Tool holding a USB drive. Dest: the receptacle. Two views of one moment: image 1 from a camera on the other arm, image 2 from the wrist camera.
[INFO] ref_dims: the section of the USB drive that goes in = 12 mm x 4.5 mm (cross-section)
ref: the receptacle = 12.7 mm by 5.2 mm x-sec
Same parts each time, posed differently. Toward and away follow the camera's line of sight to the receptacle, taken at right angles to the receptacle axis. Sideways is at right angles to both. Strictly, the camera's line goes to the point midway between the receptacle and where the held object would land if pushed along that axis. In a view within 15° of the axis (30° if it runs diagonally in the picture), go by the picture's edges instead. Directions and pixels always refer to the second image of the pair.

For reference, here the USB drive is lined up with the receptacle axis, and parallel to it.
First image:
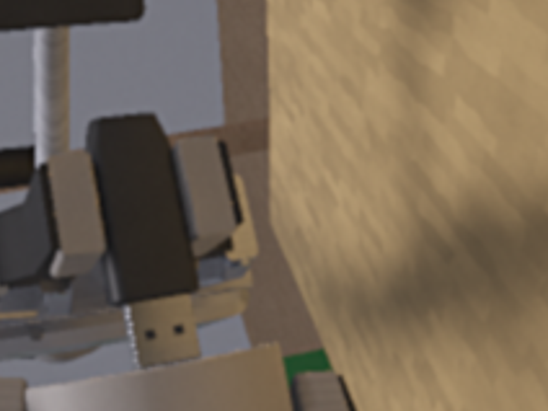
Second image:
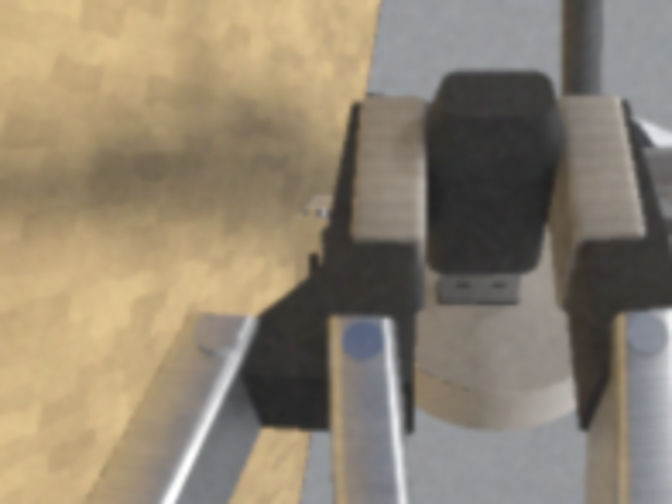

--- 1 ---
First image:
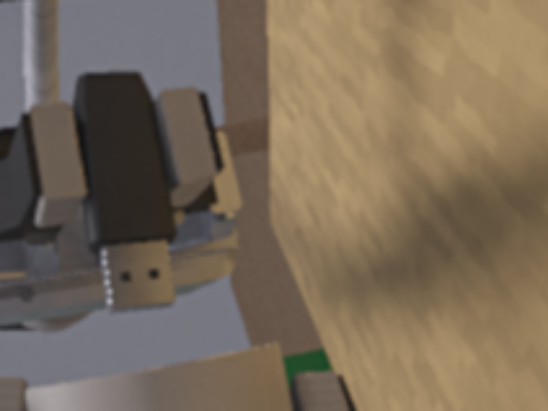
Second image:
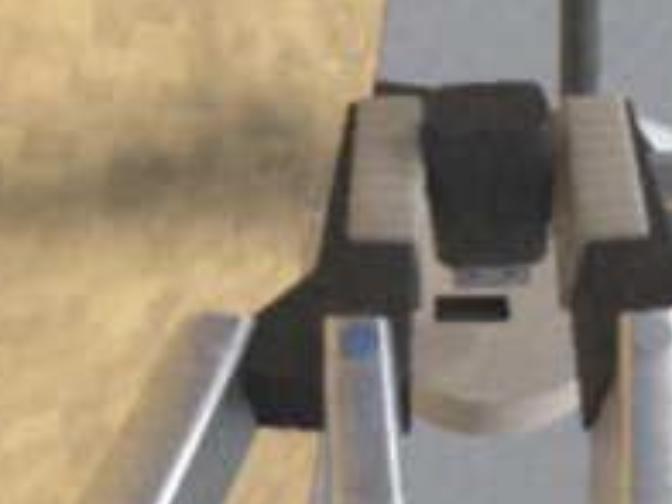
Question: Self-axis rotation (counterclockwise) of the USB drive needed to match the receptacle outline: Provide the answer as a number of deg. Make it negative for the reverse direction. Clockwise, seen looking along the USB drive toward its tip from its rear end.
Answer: 0
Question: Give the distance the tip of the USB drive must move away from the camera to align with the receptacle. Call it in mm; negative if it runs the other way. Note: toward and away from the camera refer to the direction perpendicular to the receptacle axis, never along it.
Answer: -0.5

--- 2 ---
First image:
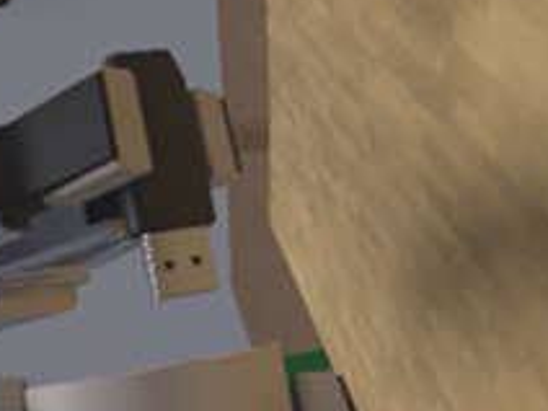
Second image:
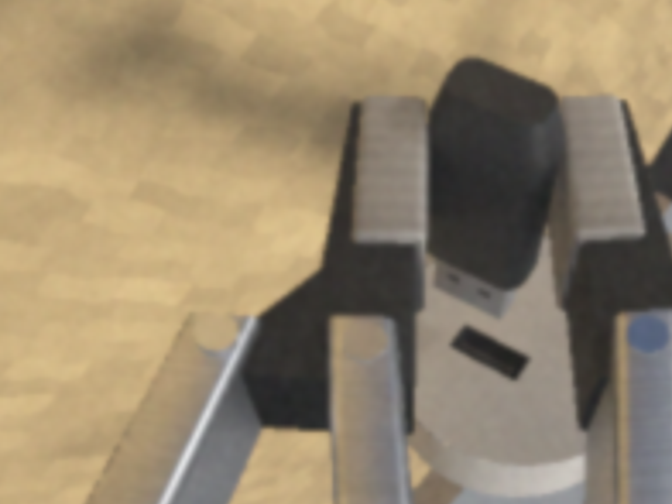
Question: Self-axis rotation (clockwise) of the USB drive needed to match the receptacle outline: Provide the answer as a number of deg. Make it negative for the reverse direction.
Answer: 2
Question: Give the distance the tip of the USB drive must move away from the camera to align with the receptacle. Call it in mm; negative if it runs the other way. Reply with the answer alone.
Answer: -4.2

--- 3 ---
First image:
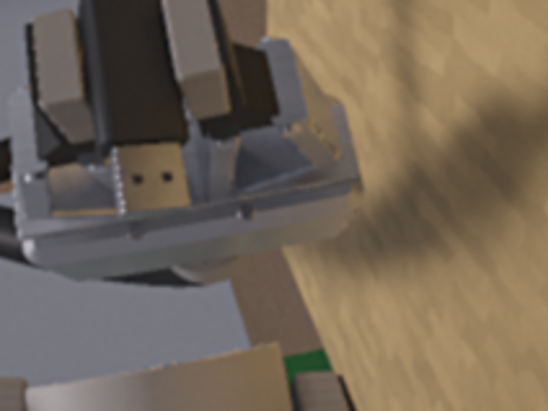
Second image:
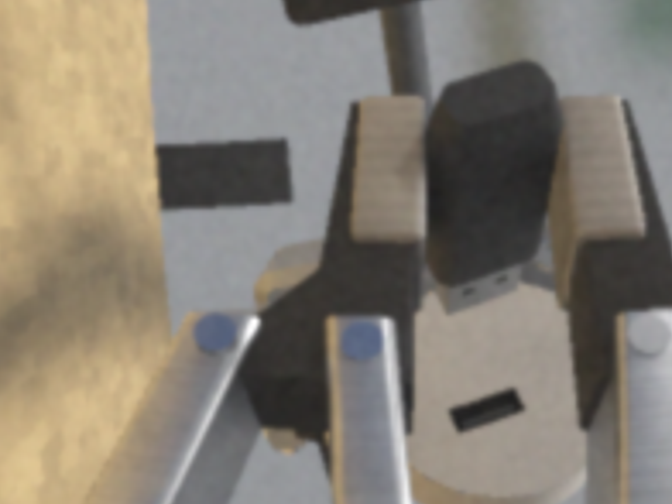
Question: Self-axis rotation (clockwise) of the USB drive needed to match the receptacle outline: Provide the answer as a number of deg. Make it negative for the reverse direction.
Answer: 2
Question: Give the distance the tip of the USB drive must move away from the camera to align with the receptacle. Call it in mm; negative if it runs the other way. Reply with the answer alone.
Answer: -8.2

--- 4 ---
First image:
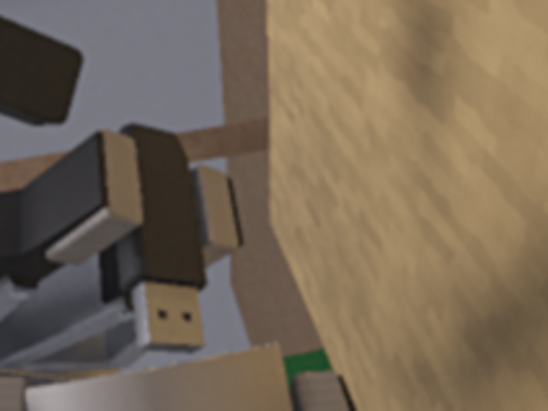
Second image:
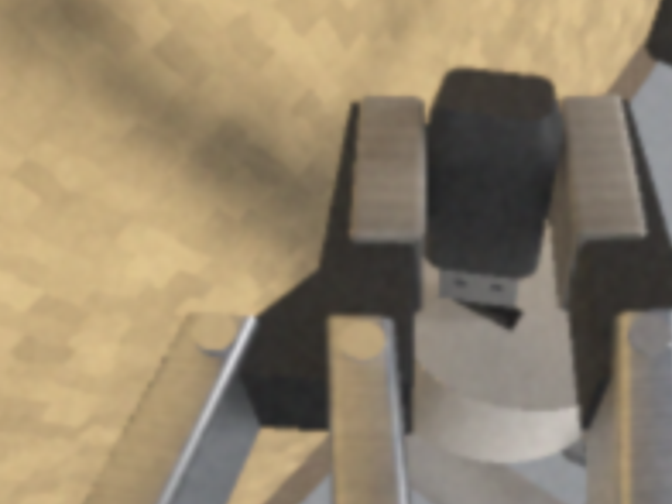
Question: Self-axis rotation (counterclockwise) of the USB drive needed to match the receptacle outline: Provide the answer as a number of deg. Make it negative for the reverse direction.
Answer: -19
